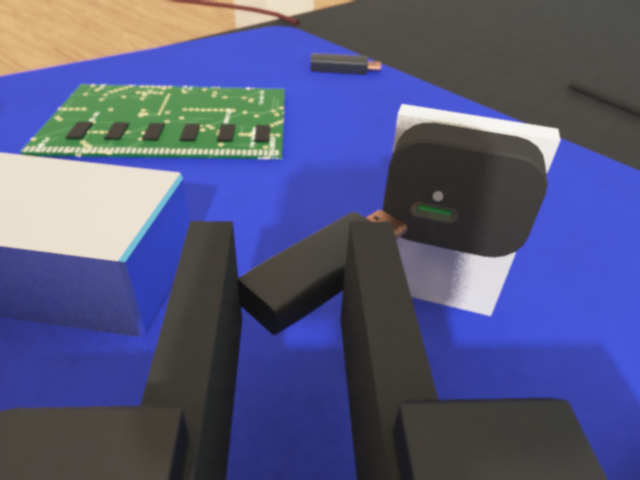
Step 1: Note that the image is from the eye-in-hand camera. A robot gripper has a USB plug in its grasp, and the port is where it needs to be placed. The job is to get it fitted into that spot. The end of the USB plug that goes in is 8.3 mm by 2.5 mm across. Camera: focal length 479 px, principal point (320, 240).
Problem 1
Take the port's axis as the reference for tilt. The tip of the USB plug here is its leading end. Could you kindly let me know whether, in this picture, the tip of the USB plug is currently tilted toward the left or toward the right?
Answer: The tip is tilted toward the right.

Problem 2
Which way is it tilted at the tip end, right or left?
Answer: right

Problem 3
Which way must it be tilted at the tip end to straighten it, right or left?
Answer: left

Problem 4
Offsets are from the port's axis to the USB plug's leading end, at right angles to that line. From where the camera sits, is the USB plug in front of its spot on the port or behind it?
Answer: behind

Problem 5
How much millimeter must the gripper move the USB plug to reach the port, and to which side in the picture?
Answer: 7.9 mm to the right

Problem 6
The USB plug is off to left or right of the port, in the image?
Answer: Left

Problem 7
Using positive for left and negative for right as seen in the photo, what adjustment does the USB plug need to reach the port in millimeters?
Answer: -7.9 mm
